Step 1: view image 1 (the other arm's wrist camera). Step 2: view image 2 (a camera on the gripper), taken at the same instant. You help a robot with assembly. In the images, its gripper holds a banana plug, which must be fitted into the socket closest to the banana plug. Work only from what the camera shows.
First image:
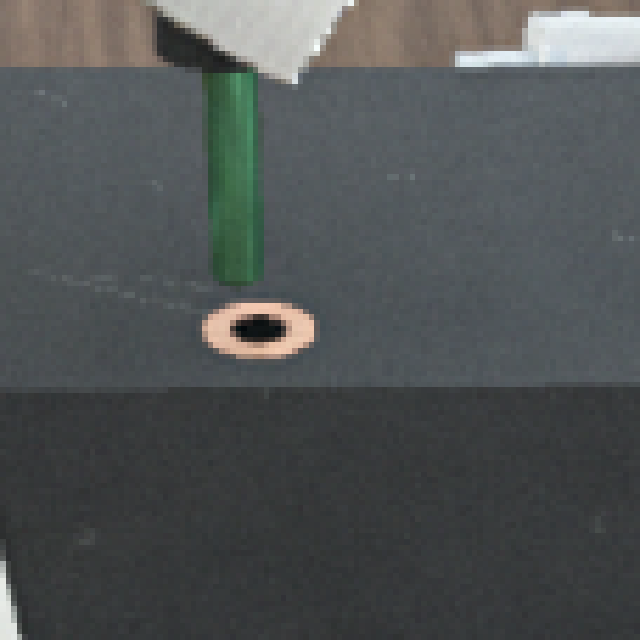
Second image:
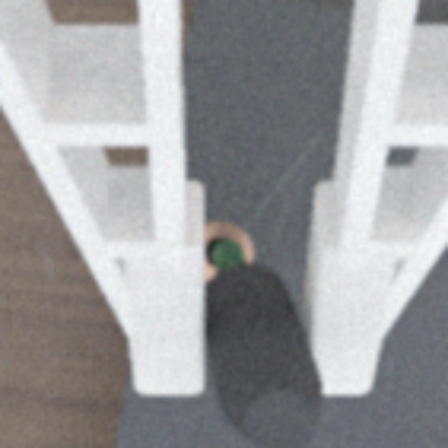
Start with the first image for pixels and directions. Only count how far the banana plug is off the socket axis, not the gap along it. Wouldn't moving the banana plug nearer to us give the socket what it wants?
Yes

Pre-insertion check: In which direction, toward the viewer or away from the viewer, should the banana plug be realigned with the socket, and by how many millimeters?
Toward the viewer, 0.7 mm

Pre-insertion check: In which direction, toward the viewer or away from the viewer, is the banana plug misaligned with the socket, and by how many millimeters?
Away from the viewer, 0.7 mm

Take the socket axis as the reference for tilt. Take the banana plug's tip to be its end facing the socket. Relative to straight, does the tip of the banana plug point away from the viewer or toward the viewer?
toward

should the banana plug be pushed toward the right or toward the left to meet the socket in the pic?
toward the right

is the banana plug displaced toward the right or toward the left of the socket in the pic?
toward the left

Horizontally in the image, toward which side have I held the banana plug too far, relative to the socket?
The left.
